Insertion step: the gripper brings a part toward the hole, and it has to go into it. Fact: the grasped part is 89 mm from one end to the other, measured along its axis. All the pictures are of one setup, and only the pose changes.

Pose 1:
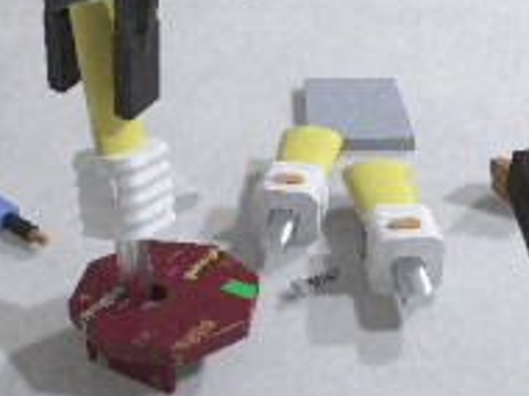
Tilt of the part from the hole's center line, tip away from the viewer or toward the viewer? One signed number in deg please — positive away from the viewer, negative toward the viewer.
-12
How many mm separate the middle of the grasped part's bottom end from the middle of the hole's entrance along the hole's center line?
1.2 mm

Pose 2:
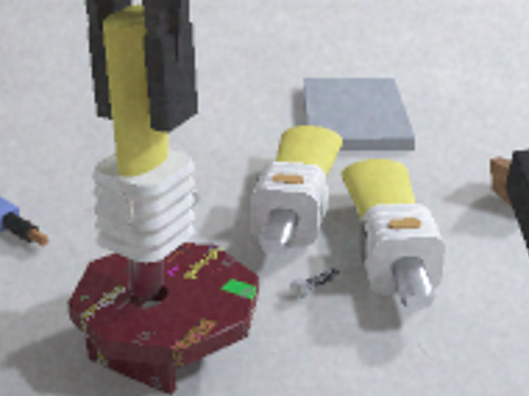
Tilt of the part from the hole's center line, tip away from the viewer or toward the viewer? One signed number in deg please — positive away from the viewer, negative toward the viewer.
0
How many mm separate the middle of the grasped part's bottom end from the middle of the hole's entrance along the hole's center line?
0.3 mm

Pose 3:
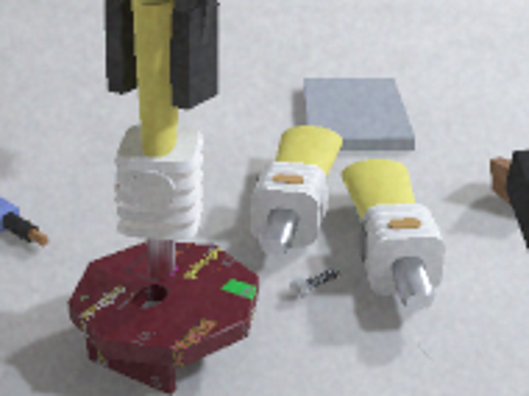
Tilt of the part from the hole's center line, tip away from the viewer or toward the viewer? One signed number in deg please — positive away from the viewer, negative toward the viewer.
0
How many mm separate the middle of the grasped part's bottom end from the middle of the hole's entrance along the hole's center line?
6.5 mm

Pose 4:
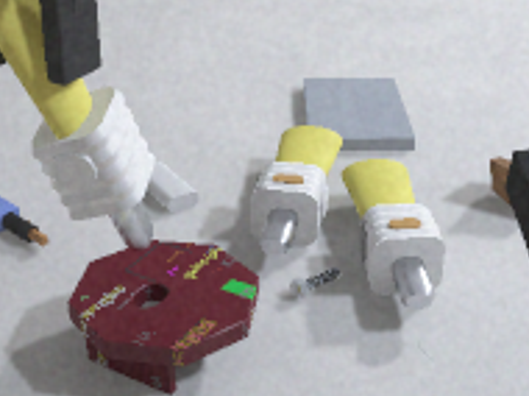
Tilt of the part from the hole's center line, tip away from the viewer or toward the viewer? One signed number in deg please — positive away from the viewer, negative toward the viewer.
+5
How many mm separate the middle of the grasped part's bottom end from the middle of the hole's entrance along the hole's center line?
24.0 mm

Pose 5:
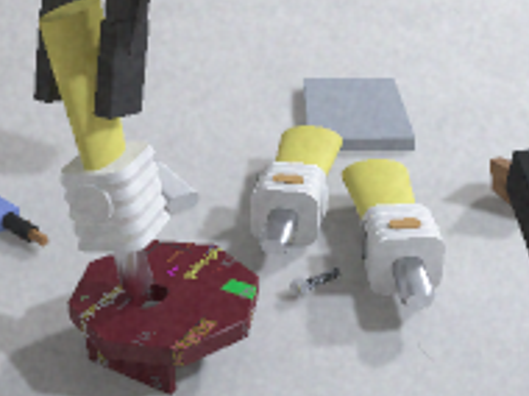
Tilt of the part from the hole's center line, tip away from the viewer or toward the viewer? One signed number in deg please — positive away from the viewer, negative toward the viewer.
-6
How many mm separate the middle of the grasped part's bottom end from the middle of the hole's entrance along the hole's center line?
1.8 mm

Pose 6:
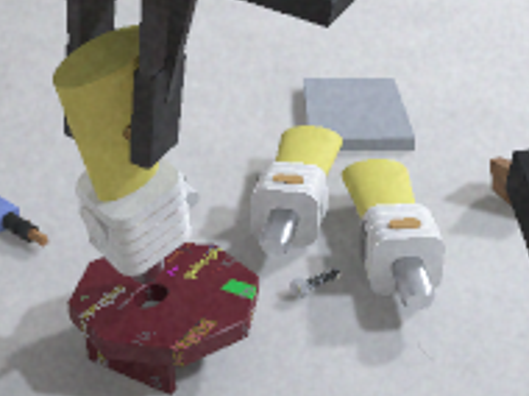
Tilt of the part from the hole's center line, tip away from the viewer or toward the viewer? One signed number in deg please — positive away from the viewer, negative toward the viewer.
+21
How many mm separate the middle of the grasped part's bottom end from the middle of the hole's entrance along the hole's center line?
6.9 mm

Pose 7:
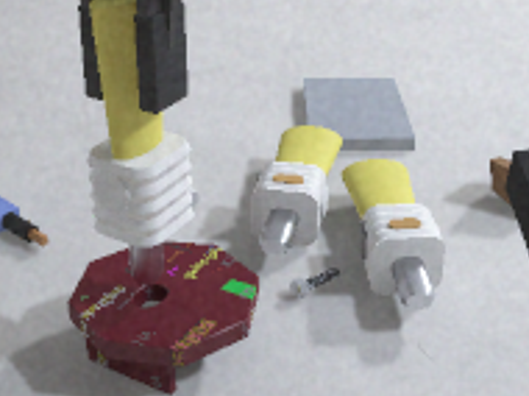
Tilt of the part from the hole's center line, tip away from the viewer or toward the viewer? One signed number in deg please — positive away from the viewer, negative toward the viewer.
0
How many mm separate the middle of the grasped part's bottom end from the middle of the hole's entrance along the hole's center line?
6.4 mm

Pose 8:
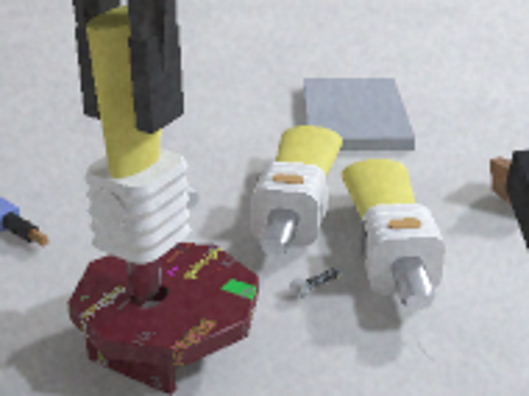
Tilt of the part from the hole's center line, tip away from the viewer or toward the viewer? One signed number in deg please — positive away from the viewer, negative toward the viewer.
0
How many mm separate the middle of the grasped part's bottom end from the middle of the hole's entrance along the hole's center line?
0.1 mm
